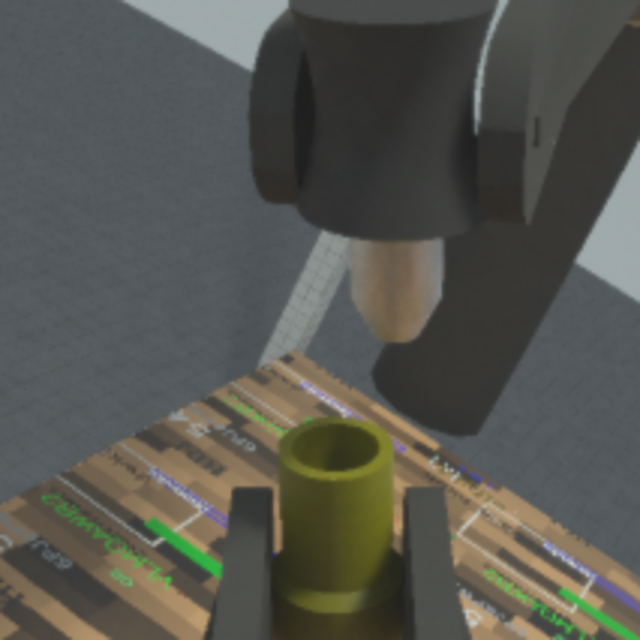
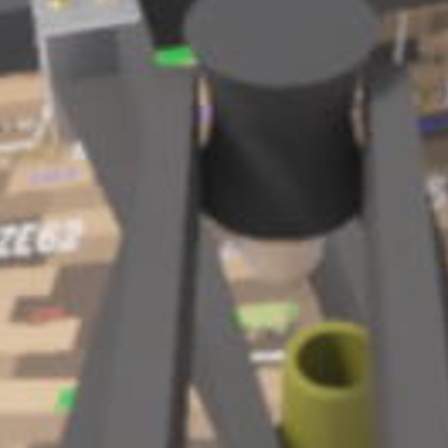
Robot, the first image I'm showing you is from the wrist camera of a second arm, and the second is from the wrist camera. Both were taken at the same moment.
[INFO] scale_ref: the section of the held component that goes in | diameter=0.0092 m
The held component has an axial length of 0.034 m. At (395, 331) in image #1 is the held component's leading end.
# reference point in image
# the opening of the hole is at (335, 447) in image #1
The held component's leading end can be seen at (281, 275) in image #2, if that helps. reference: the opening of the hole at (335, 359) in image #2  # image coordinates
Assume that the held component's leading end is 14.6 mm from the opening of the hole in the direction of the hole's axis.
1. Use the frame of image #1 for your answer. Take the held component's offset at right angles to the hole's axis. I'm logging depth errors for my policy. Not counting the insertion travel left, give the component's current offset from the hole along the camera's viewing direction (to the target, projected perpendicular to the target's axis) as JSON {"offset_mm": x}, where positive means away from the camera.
{"offset_mm": -1.1}
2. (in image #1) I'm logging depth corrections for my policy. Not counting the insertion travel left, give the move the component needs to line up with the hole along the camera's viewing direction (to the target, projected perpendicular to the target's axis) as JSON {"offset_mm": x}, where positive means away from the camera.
{"offset_mm": 1.1}
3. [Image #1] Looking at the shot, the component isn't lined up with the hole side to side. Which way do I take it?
Left
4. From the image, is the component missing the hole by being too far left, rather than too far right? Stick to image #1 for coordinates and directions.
No
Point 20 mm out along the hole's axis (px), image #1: (332, 279)
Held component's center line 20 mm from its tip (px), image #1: (395, 145)
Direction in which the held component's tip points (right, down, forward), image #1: [0.06, 0.85, 0.52]
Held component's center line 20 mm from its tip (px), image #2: (281, 139)
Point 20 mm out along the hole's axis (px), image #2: (339, 237)
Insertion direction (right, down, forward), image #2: [0.06, 0.82, 0.57]
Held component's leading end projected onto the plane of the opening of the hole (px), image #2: (281, 362)
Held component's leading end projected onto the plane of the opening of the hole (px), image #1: (394, 452)
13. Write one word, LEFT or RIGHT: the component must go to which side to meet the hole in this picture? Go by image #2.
RIGHT
